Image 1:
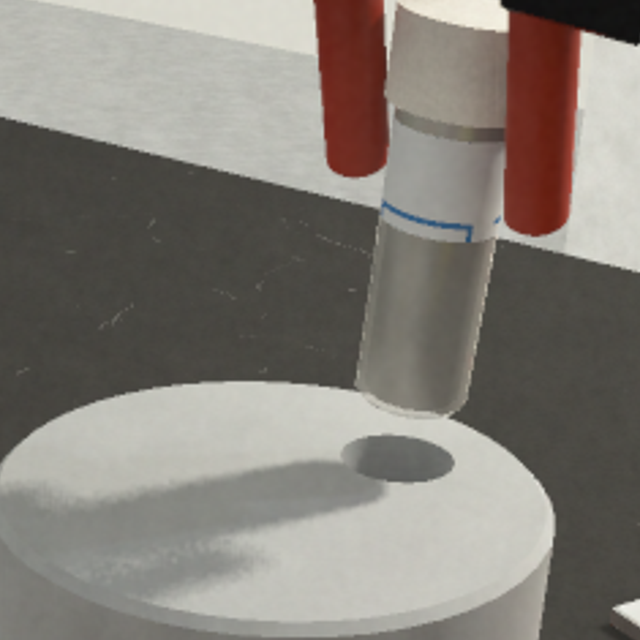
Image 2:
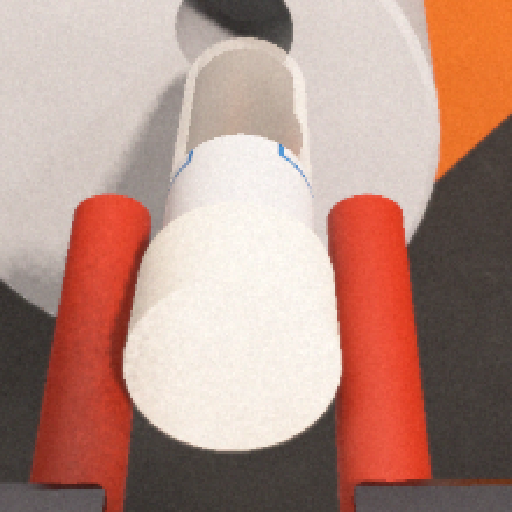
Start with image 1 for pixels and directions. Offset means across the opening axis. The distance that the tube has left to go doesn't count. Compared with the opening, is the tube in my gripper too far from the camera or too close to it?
It's too close to the camera.

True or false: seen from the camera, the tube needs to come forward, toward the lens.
False

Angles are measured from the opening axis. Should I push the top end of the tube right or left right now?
Left

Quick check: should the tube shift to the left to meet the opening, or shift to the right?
It should shift to the left.

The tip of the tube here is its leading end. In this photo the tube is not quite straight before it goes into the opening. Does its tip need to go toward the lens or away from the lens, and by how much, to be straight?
Toward the lens, 3.2°
